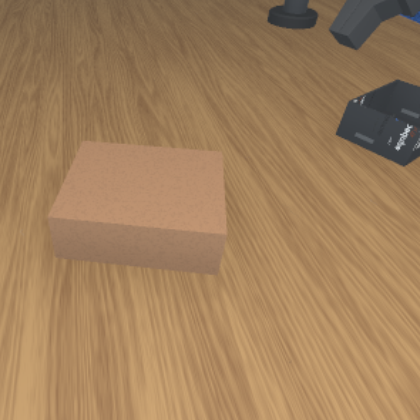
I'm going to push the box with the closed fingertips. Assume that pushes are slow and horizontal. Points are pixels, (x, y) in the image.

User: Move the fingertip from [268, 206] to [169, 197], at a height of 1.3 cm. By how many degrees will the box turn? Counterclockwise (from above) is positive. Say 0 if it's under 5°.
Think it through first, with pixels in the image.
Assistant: In the image, it goes mostly left.
The center of mass is at [143, 201]. Projected to the push's height, it's at [143, 208].
The push's line passes above the center of mass.
Pushing left, above the center of mass, turns it counterclockwise.
Answer: 14
